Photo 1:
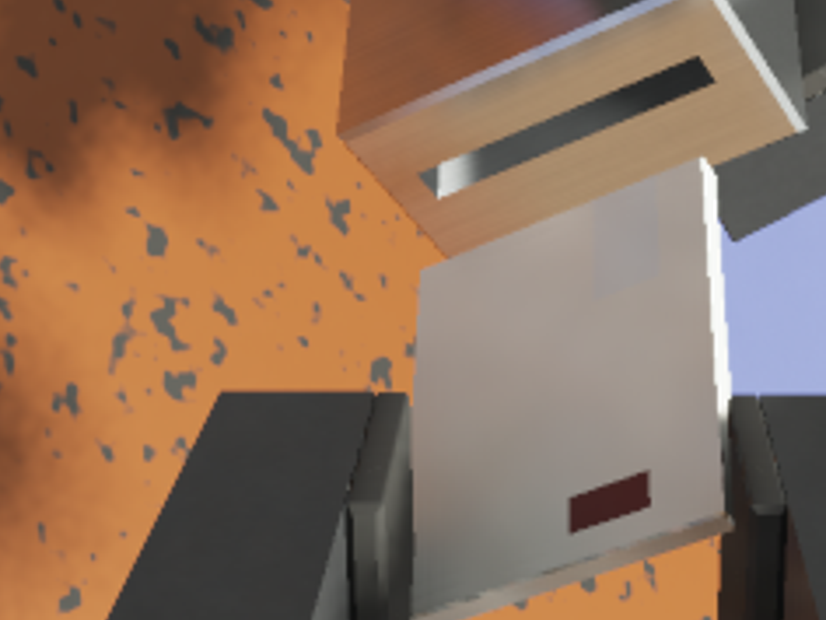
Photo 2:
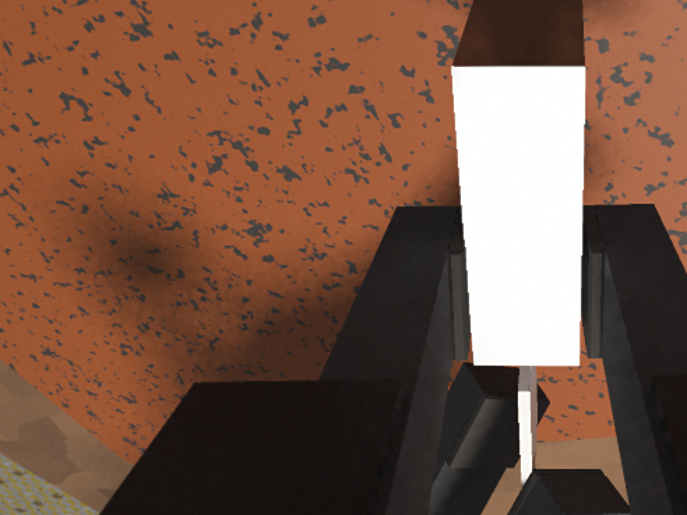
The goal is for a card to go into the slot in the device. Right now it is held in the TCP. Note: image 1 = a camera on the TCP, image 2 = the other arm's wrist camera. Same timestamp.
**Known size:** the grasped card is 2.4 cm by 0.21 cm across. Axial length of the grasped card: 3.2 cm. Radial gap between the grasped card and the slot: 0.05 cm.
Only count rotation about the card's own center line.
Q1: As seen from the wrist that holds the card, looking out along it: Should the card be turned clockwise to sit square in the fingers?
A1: yes

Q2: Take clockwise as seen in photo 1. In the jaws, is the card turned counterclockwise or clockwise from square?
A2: counterclockwise

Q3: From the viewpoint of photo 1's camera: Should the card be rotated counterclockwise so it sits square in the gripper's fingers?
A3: no

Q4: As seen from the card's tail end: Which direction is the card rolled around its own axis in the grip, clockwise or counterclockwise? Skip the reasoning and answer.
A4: counterclockwise
